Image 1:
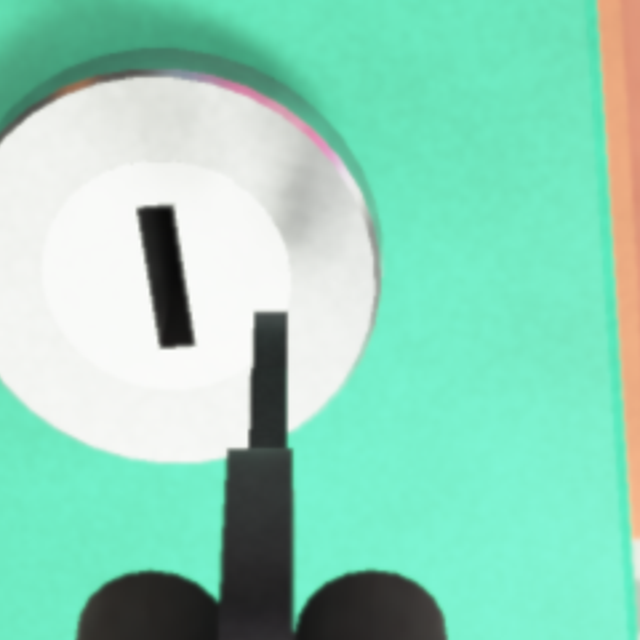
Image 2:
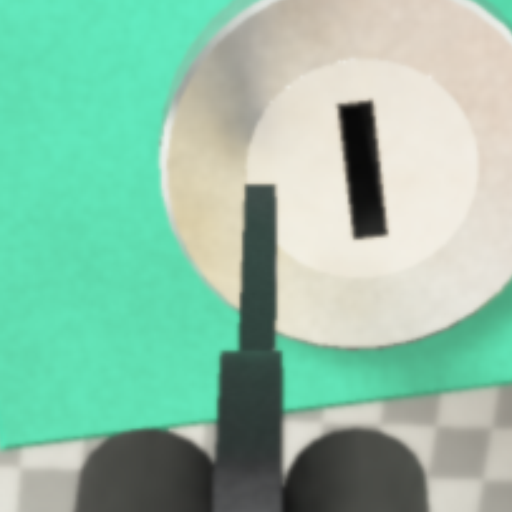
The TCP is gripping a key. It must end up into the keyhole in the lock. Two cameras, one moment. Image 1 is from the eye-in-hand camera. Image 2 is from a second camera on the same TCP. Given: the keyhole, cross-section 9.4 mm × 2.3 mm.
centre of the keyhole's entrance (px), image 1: (166, 277)
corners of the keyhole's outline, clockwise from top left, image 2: (336, 103), (373, 99), (388, 235), (352, 240)
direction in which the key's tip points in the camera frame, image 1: [-0.05, -0.50, 0.86]
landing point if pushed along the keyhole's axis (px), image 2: (256, 180)
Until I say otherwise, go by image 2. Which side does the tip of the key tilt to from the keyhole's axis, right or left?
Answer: right
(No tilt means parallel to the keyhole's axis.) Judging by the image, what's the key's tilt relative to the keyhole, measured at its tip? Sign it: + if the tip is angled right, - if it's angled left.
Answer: 3°
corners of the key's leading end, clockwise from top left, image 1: (254, 310), (287, 310), (287, 353), (255, 353)
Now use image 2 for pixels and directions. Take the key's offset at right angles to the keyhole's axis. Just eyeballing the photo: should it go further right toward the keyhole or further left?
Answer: It should go further right.
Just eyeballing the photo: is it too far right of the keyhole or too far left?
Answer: It's too far left.
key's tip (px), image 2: (261, 232)
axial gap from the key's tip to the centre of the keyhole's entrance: 9 mm
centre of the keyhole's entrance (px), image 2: (362, 170)
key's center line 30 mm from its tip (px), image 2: (255, 476)
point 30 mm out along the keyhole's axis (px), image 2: (404, 375)
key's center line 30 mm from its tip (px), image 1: (264, 585)
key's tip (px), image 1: (271, 332)
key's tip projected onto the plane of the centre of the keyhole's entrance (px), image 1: (279, 271)
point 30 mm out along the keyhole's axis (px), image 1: (110, 519)
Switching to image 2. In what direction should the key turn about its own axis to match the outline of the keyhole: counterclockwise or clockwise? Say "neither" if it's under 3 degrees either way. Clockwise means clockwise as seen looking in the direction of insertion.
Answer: counterclockwise
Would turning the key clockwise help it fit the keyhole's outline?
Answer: No.
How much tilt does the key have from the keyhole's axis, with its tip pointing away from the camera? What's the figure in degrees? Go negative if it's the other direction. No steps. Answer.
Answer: -1
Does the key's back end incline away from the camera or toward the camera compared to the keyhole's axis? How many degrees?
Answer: away, 1 degree
